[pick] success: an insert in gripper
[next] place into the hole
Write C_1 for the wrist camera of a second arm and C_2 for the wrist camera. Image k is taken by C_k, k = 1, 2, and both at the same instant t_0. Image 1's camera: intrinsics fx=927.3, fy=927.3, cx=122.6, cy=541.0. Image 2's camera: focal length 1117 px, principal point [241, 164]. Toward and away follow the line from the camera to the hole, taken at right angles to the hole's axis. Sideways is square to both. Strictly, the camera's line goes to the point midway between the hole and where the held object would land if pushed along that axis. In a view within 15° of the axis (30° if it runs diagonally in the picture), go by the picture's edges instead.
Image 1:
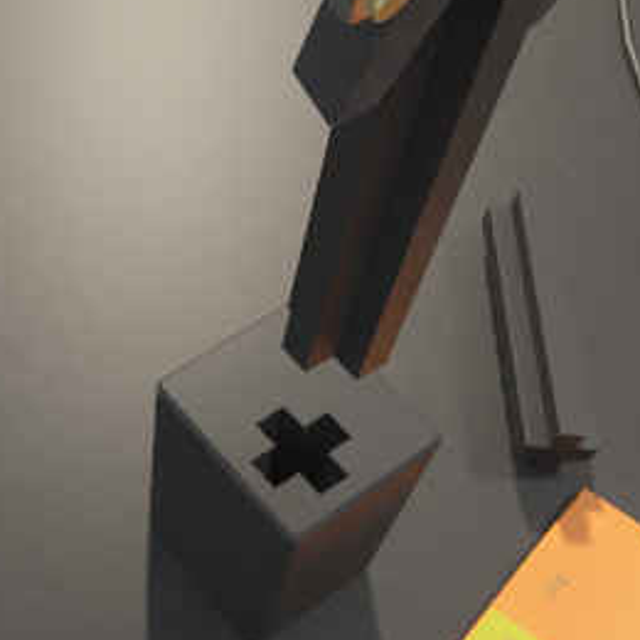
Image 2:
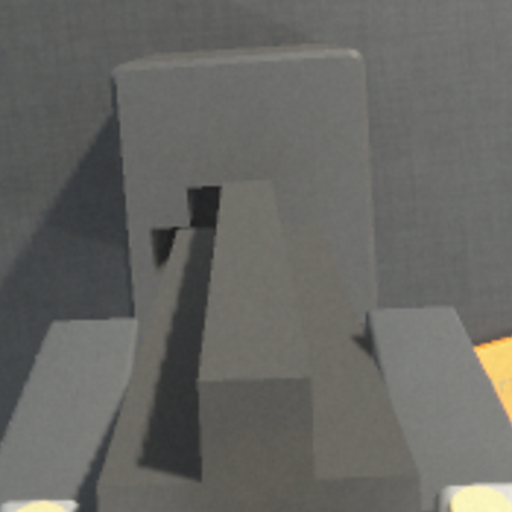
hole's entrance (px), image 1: [301, 449]
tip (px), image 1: [336, 334]
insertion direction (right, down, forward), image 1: [0.00, 0.43, 0.90]
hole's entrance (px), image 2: [214, 248]
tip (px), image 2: [249, 250]
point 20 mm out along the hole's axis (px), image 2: [211, 270]
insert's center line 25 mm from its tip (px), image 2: [251, 284]
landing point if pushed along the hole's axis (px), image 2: [248, 217]
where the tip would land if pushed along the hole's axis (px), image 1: [308, 419]
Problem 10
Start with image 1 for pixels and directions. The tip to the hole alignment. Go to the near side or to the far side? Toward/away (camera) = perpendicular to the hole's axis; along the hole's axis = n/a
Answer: near side
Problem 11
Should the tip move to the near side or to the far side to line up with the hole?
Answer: near side
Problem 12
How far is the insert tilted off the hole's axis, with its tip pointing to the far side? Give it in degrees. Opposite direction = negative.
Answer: 0
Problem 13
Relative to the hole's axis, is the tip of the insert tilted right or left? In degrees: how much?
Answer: 0°
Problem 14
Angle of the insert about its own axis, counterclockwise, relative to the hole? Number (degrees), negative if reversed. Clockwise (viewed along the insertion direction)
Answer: -2
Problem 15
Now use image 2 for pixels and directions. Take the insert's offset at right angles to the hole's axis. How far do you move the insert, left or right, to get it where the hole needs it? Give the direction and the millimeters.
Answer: 6.7 mm left
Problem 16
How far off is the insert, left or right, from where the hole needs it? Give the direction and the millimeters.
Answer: 6.7 mm right
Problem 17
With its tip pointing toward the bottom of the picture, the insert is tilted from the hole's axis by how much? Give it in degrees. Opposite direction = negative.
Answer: 0
